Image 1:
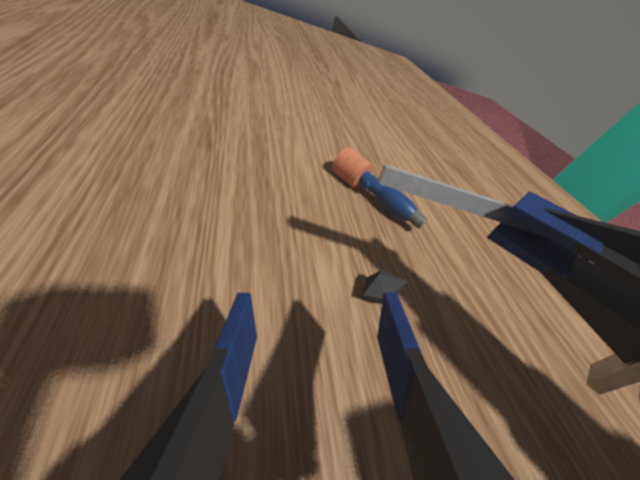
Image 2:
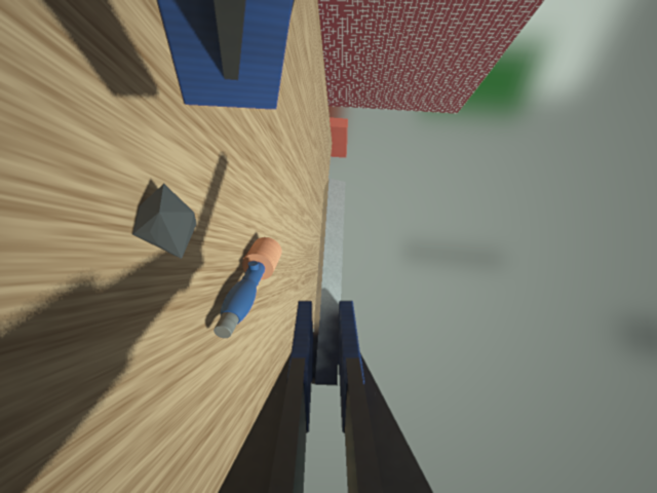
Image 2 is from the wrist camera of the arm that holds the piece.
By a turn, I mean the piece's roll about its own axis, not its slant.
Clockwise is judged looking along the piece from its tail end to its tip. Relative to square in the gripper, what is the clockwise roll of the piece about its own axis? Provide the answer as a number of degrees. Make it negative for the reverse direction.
16.8
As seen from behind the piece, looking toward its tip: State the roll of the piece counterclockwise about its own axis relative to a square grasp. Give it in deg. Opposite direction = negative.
-16.8
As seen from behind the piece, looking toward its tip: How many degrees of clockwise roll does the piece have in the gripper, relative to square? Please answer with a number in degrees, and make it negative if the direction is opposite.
16.8
